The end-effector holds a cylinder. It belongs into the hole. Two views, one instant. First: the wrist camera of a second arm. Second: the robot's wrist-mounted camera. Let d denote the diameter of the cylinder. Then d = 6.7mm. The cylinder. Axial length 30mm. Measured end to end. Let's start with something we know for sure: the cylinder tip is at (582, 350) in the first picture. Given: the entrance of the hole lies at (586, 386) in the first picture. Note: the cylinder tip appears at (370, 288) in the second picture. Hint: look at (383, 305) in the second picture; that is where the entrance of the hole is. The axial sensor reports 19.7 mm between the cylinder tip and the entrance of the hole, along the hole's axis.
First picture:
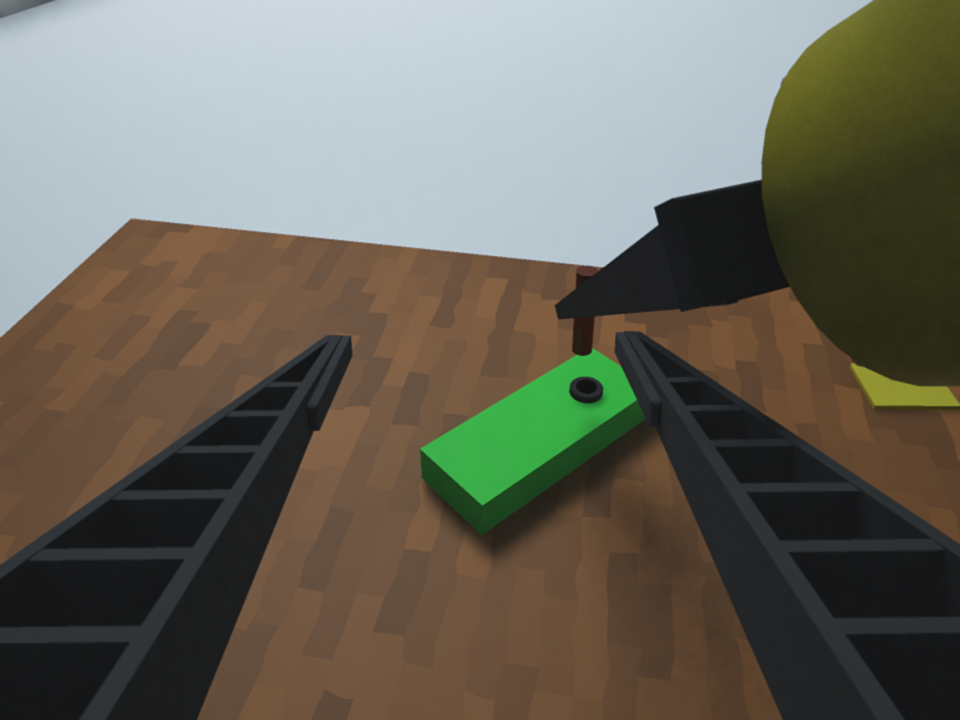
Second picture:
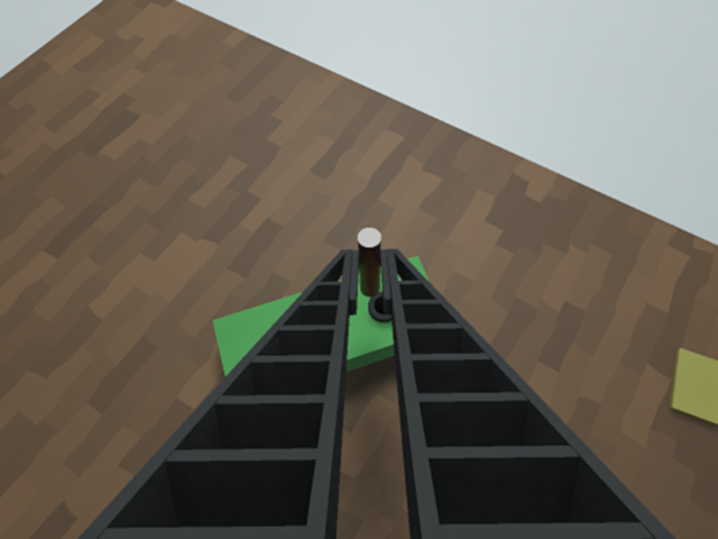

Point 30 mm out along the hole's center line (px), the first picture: (595, 317)
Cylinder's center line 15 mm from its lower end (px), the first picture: (584, 311)
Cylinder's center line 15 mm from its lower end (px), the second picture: (369, 264)
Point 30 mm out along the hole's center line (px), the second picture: (386, 267)
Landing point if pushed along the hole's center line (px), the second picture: (370, 311)
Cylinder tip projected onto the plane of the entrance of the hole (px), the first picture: (576, 394)
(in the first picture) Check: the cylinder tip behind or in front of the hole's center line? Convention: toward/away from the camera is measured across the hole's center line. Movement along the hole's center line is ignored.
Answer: In front
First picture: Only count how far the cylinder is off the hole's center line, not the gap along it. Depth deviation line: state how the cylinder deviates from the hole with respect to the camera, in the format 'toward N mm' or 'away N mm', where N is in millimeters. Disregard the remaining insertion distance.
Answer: toward 4.7 mm
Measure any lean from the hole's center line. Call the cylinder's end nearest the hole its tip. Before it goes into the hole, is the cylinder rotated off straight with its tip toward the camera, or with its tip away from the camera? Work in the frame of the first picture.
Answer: It's rotated with its tip toward the camera.
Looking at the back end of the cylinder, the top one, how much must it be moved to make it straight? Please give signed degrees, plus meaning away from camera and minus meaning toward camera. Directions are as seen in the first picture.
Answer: -3°
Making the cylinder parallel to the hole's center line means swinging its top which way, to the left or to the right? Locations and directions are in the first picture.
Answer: Right
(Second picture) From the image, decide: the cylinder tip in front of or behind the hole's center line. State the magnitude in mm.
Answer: In front, 2.5 mm
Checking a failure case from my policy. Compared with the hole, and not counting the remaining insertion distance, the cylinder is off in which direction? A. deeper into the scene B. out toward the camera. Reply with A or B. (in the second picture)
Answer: B
